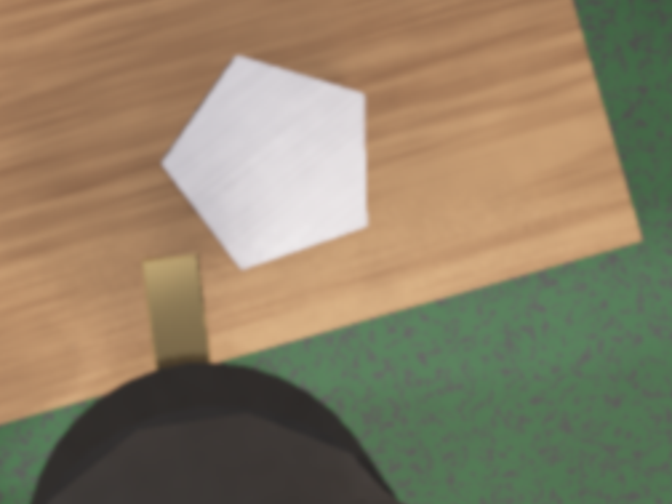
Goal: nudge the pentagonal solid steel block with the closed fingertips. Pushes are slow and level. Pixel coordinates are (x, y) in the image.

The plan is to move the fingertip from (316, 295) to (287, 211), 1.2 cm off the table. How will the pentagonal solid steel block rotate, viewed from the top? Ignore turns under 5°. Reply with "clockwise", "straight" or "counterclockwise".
straight
